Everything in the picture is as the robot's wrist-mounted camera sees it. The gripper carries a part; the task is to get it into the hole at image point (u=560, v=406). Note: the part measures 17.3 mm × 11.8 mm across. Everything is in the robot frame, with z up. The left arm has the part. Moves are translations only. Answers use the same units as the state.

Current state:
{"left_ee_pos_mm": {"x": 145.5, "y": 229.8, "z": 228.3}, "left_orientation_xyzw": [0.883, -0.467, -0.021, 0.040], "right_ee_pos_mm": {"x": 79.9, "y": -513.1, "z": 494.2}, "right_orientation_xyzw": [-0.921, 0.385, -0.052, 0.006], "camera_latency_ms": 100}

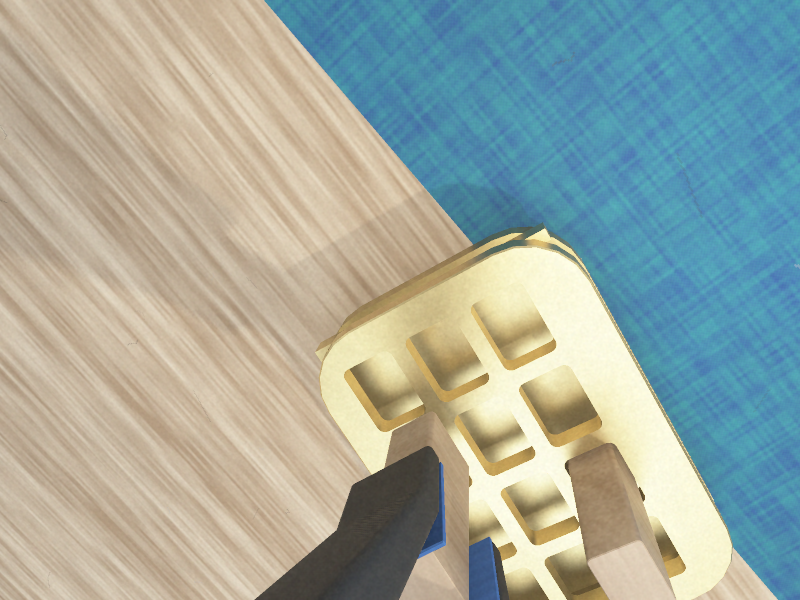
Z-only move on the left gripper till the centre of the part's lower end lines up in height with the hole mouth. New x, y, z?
{"x": 145.5, "y": 229.8, "z": 219.1}

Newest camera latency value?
100 ms

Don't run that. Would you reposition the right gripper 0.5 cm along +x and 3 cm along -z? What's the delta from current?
{"x": 5.0, "y": 0.0, "z": -30.0}
